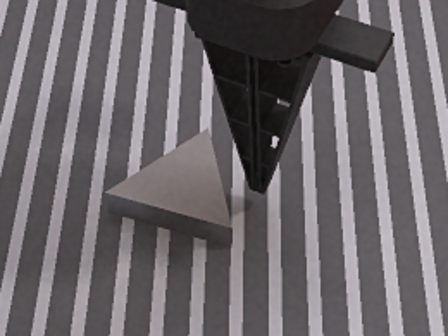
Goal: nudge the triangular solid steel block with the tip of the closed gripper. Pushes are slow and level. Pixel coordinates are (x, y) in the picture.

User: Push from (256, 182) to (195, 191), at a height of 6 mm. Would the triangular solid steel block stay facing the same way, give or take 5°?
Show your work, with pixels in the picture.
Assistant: In the picture, it goes mostly left.
The center of mass is at (182, 191).
The push's line passes through the center of mass.
Pushing left, through the center of mass, slides it with almost no turn.
Answer: Yes.
